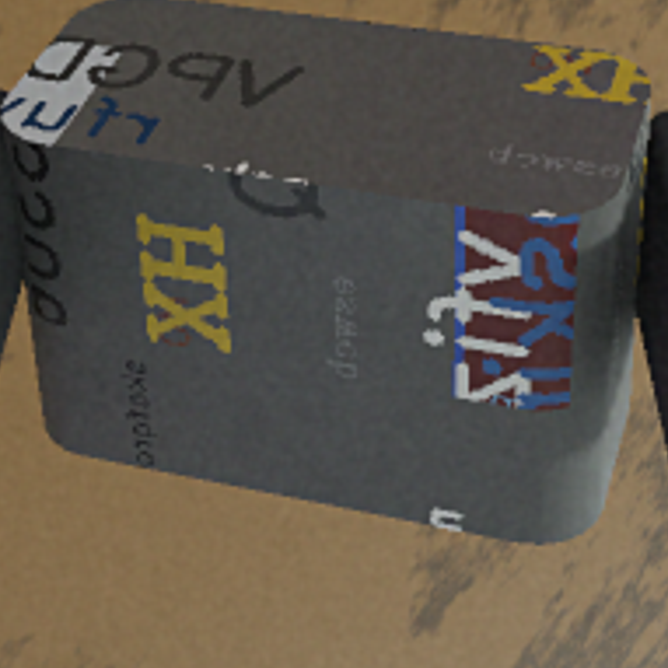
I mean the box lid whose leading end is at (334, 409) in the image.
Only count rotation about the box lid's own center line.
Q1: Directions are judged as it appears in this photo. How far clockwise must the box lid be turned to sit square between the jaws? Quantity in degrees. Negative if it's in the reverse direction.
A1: -15.7
